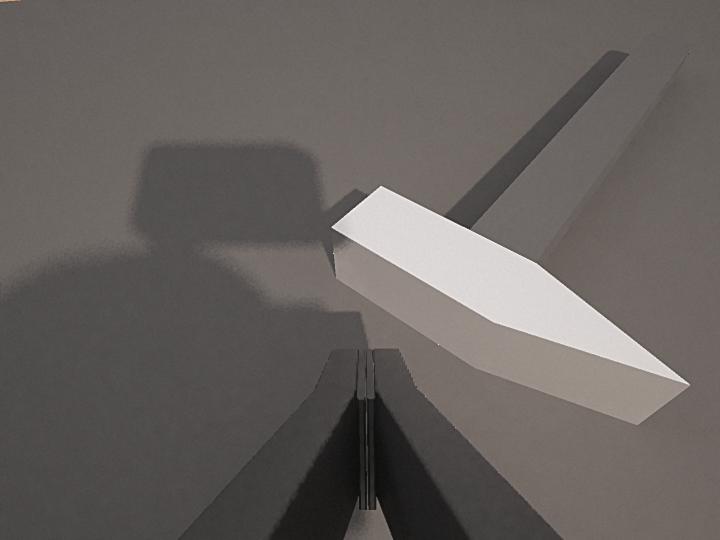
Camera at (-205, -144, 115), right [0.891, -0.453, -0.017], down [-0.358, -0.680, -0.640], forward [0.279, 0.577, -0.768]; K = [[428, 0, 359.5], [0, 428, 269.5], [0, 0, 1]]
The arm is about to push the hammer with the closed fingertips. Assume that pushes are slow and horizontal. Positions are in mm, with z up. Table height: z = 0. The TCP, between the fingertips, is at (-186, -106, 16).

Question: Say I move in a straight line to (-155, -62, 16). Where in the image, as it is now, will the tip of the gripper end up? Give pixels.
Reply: (388, 236)

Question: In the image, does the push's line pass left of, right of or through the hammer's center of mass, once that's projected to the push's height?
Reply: Left of it

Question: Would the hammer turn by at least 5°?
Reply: Yes

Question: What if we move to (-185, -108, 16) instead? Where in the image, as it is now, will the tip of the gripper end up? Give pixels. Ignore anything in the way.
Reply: (374, 401)

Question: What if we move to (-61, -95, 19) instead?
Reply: (685, 200)

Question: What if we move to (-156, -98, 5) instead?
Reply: (443, 342)

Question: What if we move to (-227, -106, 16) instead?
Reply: (195, 479)
